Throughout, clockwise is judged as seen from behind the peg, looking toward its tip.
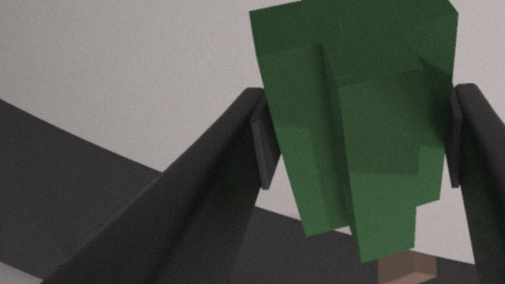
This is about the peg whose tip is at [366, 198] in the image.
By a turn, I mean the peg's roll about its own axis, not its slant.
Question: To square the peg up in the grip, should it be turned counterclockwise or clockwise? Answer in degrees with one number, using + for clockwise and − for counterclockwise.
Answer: 18

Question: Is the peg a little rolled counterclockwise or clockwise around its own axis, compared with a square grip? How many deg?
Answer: Counterclockwise, 18 deg

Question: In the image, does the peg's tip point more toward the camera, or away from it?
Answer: Away
